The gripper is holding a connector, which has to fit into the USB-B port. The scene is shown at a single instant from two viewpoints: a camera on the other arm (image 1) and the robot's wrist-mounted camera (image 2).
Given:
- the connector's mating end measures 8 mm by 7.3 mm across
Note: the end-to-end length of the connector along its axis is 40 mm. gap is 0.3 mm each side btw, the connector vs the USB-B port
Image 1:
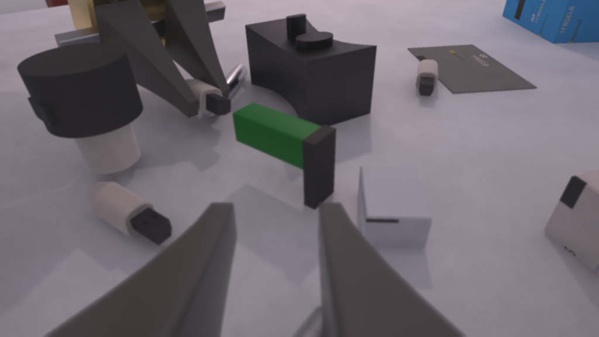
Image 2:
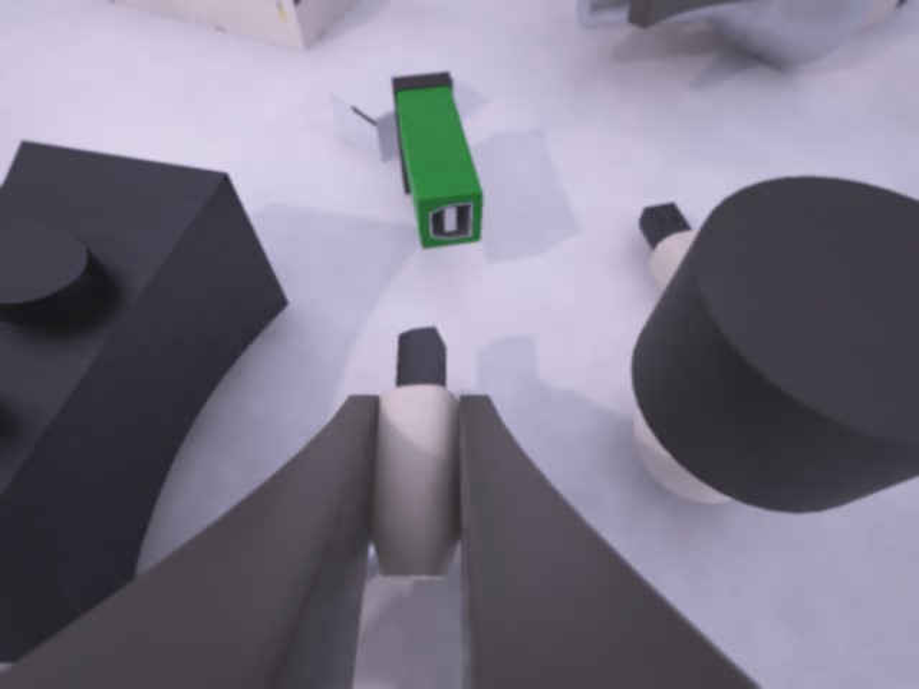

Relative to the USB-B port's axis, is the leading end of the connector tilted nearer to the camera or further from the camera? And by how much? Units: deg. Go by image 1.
Nearer, 10°

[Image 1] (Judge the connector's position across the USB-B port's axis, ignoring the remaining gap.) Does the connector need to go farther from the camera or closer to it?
Closer to the camera, by 10.1 mm.

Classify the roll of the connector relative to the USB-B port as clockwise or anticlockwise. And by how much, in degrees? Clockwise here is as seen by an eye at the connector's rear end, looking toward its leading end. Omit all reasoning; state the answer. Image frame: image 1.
Anticlockwise, 14°

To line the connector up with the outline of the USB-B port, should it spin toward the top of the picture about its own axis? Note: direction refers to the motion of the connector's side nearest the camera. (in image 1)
No

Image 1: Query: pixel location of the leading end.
x=224, y=107

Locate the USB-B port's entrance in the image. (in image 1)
x=245, y=121

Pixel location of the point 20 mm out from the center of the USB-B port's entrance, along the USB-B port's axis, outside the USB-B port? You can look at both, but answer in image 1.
x=213, y=109

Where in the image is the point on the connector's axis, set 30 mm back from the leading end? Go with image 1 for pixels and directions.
x=194, y=92

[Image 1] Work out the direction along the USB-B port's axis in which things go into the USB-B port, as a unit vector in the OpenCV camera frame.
[0.79, 0.34, -0.51]

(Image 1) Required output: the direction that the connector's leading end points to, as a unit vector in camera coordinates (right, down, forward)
[0.67, 0.37, -0.65]

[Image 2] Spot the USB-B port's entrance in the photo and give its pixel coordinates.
x=451, y=222

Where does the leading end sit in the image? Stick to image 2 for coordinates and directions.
x=422, y=338

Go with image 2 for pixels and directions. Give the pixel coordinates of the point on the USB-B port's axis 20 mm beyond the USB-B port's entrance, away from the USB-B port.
x=469, y=299

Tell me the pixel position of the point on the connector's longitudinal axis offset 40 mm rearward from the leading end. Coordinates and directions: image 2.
x=414, y=575

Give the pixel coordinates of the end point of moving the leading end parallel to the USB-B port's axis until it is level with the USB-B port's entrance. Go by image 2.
x=405, y=242

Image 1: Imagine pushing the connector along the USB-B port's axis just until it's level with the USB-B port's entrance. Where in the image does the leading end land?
x=261, y=121
